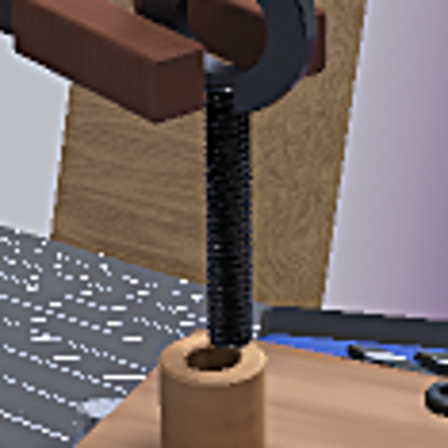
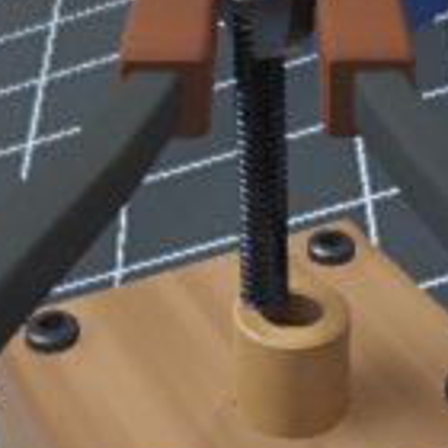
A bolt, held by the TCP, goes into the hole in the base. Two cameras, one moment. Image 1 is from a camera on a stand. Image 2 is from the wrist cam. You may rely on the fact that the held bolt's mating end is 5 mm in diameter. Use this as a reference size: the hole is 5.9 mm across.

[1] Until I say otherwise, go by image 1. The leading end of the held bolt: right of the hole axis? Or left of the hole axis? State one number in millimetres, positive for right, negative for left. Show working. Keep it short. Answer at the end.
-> Tip at (230, 339), hole at (211, 356)
Gap along the axis ≈ 1.1 mm
Pushed straight in, it lands at (230, 349)
Its miss has a component of 19.3 px right
Scale that way ≈ 9.28 px/mm
Offset = 19.3 / 9.28 = 2.1 mm
So: +2.1
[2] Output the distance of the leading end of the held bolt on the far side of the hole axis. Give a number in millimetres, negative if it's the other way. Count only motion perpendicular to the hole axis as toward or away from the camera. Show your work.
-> Image 1: tip at (230, 339), hole at (211, 356)
Image 2: tip at (265, 298), hole at (291, 307)
Let g be the gap along the axis, d the offset away from image 1's camera, and s the offset to the right in image 1
s ≈ 2.1 mm
In image 1 it looks 1.8 mm out along the axis: 0.88 g + 0.47 d = 1.8
In image 2 it looks 0.9 mm out along the axis: 0.82 g - 0.47 d + 0.33 s = 0.9
Solving: g = 1.2 mm, d = 1.6 mm
So: +1.6
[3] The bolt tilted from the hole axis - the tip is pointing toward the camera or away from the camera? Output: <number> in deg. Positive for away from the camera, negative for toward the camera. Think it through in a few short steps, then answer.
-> If it were straight, the bolt would be seen about 62° from end-on
It's seen about 63° from end-on
Its back end leans 63 - 62 = 1° away from the camera, so its tip points toward the camera
So: -1
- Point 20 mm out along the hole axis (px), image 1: (207, 187)
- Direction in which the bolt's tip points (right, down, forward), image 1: [0.03, 0.89, 0.45]
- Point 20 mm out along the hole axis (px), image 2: (292, 123)
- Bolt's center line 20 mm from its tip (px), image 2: (260, 113)
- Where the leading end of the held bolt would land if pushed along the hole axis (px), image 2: (265, 308)
